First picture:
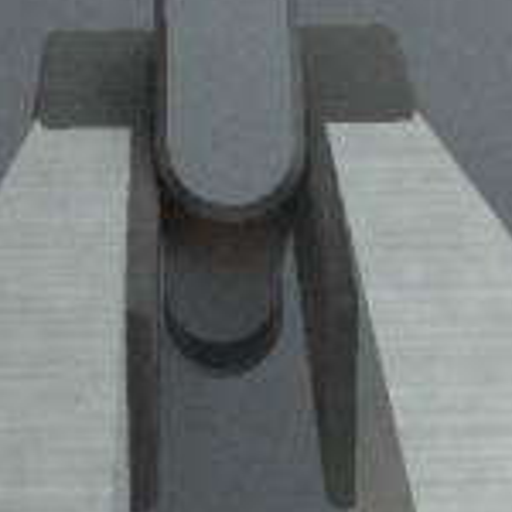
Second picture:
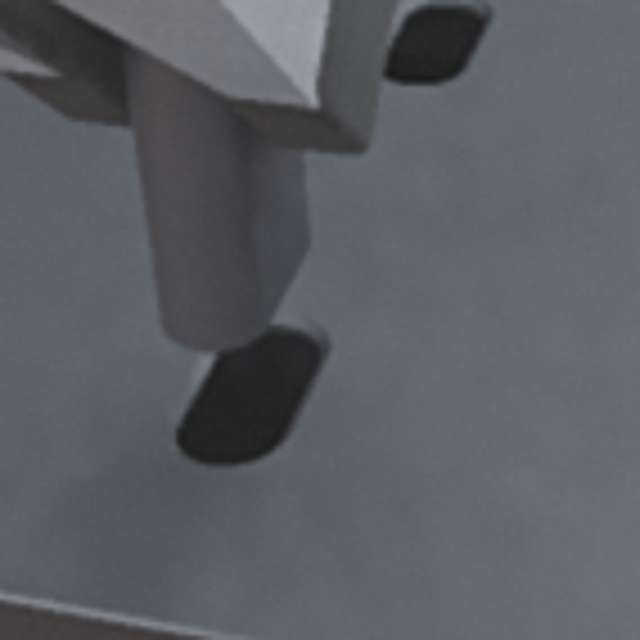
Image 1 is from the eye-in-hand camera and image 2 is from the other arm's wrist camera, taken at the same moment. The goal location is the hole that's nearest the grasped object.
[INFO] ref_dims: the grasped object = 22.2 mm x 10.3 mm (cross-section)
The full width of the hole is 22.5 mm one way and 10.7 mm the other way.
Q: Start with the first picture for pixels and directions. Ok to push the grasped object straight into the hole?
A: Yes. It's lined up and straight, so guide it straight in.

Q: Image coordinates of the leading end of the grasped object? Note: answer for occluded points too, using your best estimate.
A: (219, 221)

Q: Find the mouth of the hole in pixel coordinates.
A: (217, 250)

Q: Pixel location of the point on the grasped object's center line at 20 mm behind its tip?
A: (222, 161)

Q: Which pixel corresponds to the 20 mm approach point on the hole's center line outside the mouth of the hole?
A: (220, 198)

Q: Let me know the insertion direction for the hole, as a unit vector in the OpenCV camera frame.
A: [-0.01, 0.46, 0.89]

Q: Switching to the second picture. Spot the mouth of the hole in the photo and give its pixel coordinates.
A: (249, 385)

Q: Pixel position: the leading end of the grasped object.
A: (238, 287)

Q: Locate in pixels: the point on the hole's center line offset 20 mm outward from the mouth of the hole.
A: (231, 216)

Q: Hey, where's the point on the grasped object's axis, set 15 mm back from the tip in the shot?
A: (223, 151)

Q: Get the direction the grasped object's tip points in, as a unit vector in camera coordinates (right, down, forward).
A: [0.03, 0.75, 0.66]

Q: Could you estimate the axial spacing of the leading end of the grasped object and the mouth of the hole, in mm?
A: 12

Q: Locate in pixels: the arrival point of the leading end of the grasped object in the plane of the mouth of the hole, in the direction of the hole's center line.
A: (249, 385)

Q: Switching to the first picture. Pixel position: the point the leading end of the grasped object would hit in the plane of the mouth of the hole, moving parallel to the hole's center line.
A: (217, 251)
